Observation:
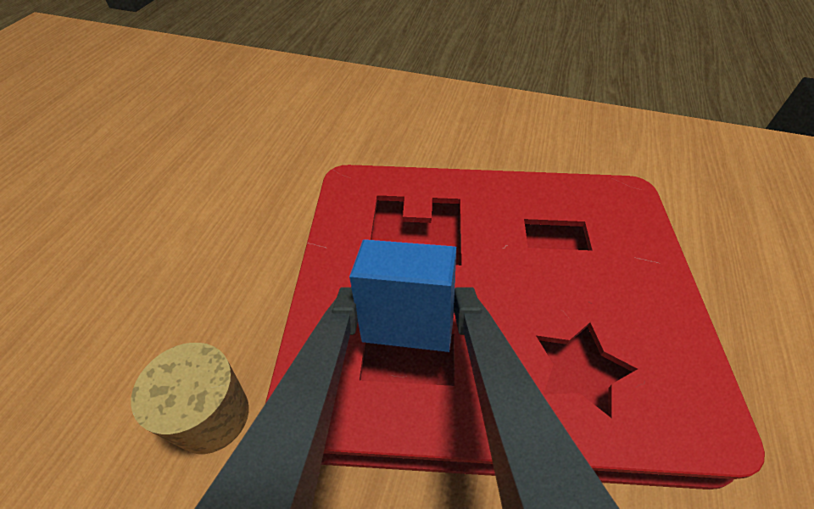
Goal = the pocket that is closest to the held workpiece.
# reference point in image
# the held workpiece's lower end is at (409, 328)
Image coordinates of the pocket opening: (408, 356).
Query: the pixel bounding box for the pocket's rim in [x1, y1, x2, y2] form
[359, 329, 454, 385]
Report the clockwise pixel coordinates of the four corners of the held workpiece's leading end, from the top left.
(375, 308), (451, 316), (446, 350), (365, 341)
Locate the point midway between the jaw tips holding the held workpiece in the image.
(407, 299)
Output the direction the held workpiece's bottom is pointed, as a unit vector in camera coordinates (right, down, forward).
[0.05, 0.73, 0.68]
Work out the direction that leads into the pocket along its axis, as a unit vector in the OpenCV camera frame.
[0.00, 0.62, 0.78]
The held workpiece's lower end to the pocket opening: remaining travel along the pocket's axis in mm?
9.7 mm
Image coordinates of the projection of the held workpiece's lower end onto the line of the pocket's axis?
(408, 341)
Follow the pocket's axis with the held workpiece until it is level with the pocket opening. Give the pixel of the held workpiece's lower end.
(409, 344)
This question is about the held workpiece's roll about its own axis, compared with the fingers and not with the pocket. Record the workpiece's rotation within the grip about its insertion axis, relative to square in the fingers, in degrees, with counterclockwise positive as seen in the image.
-10°
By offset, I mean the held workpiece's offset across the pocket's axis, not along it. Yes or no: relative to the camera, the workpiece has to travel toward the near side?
Yes
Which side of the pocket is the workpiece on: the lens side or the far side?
the far side
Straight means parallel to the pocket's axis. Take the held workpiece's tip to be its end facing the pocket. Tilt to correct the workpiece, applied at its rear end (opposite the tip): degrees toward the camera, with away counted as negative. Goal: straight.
8°
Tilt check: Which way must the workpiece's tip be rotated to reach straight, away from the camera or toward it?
The tip must be rotated 8° away from the camera.
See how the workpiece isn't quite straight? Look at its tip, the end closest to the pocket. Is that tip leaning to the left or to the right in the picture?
Right
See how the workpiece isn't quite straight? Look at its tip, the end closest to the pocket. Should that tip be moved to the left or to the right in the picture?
Left
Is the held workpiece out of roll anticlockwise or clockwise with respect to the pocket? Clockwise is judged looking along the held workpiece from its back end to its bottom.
Clockwise
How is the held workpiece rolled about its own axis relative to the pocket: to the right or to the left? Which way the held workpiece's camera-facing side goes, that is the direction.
Left
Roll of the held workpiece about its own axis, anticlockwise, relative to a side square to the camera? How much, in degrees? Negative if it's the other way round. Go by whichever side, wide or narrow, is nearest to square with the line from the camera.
-13
